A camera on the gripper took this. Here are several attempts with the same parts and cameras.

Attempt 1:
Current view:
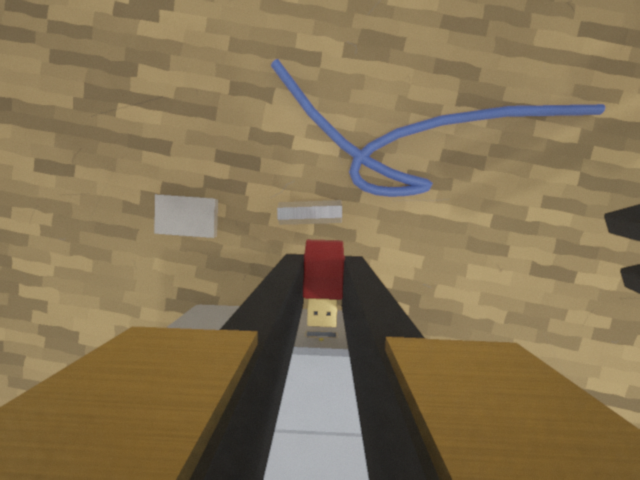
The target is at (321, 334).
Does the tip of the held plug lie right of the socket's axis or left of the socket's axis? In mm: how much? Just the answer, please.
0.0 mm
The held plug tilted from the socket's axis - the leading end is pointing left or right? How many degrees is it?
0 degrees
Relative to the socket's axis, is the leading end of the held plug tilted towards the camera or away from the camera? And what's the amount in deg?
0 degrees
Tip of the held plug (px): (321, 324)
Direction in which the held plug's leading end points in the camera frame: [-0.03, 0.99, 0.10]

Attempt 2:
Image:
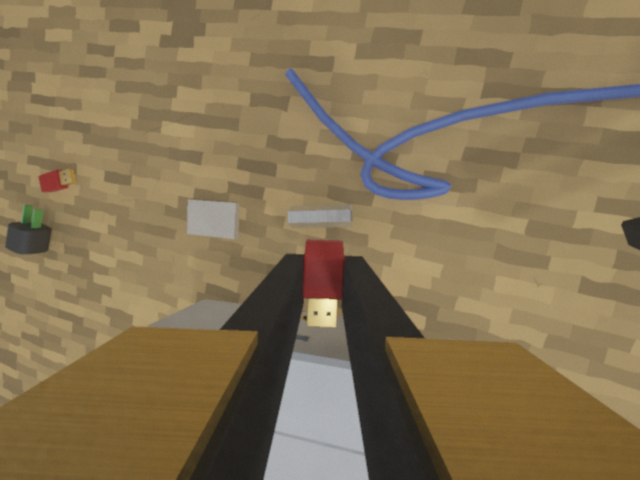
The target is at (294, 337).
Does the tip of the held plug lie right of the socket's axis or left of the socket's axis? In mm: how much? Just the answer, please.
Right, 11.4 mm
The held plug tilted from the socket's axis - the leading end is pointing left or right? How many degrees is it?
0 degrees
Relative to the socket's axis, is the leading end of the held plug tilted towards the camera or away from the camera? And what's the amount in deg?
0 degrees
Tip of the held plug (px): (321, 324)
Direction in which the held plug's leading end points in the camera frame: [-0.03, 0.99, 0.10]
